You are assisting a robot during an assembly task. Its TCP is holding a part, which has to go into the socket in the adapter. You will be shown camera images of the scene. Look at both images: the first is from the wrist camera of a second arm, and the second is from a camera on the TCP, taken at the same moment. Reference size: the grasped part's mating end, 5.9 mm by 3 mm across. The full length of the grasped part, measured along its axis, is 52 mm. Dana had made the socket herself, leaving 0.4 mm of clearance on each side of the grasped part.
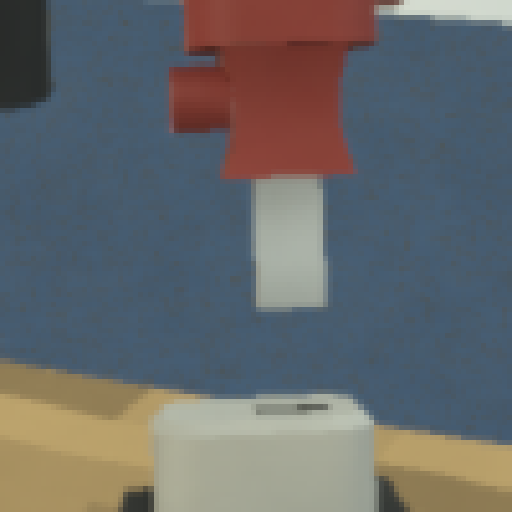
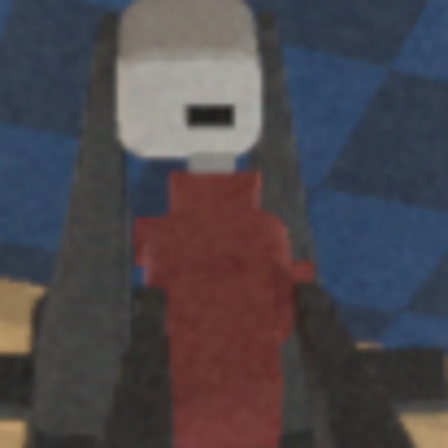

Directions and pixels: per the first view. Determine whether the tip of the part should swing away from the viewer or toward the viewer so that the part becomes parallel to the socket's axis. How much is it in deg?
0°
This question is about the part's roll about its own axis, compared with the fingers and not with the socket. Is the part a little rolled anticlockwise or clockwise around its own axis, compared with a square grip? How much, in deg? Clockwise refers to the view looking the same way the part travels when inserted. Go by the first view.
Can't tell exactly from this view: somewhere between 7° clockwise and 21° anticlockwise. A closer look or another angle would help.
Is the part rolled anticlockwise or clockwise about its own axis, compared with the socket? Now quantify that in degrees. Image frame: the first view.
Hard to tell from this view: somewhere between 23° clockwise and 5° anticlockwise. A closer look or another angle would help.
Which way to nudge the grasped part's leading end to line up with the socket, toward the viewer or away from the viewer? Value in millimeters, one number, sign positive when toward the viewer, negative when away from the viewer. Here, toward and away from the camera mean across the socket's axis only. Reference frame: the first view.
-2
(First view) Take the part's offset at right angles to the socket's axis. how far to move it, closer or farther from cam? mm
farther, 2 mm
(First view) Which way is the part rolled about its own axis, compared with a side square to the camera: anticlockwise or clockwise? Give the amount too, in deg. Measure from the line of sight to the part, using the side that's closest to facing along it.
Hard to tell from this view: probably between 16° clockwise and 20° anticlockwise. A closer look or another angle would help.
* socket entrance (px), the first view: (292, 408)
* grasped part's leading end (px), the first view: (290, 307)
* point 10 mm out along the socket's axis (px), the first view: (289, 297)
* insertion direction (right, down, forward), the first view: [0.04, 1.00, -0.07]
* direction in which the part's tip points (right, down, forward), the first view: [0.04, 1.00, -0.07]
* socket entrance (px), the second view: (210, 116)
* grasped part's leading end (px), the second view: (211, 160)
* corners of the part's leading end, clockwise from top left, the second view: (189, 151), (234, 150), (233, 169), (189, 170)
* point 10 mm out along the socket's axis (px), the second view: (212, 153)
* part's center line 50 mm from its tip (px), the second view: (225, 407)
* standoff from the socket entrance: 9 mm
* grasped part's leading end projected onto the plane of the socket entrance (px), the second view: (209, 126)
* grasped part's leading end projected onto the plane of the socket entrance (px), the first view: (293, 411)
